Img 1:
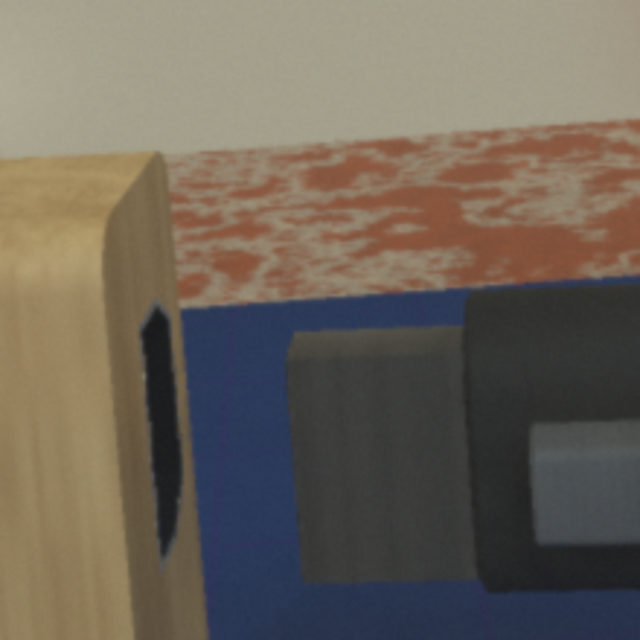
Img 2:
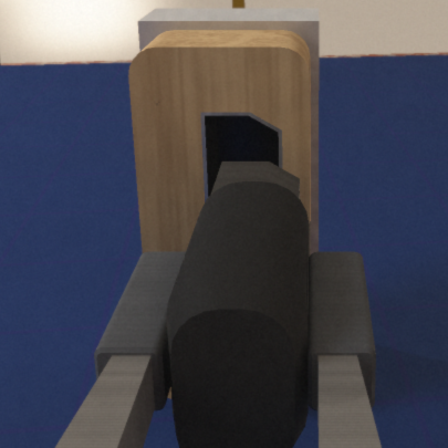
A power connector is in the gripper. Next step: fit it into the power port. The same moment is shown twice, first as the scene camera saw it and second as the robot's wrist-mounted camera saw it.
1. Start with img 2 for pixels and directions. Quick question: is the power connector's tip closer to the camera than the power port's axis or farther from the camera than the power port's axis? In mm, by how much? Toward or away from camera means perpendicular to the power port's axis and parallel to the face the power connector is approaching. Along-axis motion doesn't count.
3.6 mm farther
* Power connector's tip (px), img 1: (300, 445)
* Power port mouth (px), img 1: (163, 422)
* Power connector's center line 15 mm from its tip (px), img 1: (444, 441)
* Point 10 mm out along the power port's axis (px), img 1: (260, 419)
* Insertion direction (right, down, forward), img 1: [-0.99, 0.06, 0.13]
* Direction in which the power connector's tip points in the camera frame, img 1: [-0.99, 0.06, 0.13]
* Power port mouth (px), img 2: (243, 169)
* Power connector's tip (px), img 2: (262, 217)
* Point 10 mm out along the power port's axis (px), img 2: (238, 188)
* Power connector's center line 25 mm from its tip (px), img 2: (251, 282)
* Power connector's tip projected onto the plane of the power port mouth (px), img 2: (266, 190)
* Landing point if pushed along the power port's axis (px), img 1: (175, 449)
